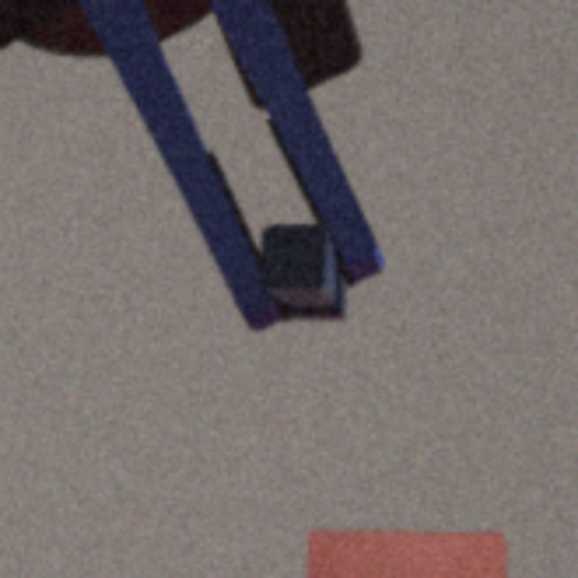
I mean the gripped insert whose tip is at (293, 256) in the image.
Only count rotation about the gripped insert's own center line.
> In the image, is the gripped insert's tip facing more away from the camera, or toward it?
Toward
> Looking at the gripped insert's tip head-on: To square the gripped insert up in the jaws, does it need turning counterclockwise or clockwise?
Counterclockwise
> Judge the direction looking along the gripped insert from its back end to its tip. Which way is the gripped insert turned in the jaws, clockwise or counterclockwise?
Counterclockwise
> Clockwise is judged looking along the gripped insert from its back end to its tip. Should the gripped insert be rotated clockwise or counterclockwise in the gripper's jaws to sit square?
Clockwise
